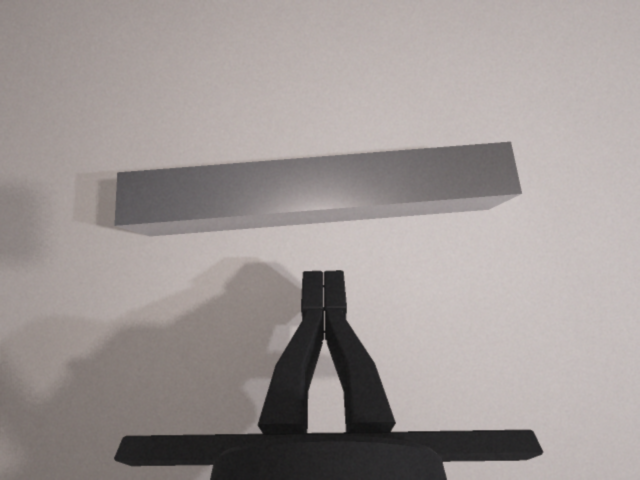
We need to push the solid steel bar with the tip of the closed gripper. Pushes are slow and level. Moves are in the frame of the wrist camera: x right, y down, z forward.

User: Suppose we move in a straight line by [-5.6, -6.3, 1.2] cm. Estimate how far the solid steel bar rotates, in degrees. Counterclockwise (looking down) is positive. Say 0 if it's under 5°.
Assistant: -20

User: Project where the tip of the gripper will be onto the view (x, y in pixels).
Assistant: [209, 158]
